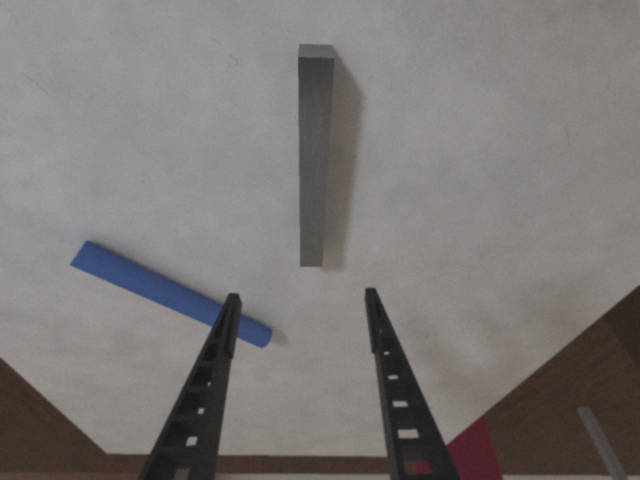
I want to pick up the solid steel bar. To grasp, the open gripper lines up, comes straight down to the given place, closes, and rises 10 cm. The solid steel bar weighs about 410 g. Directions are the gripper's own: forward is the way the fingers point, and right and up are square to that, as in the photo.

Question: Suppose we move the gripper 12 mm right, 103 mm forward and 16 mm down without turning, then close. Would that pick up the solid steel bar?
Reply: Yes.

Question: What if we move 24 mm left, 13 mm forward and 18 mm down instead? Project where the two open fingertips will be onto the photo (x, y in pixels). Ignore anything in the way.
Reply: [199, 300] and [305, 295]

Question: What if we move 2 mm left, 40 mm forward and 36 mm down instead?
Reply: [260, 277] and [349, 273]
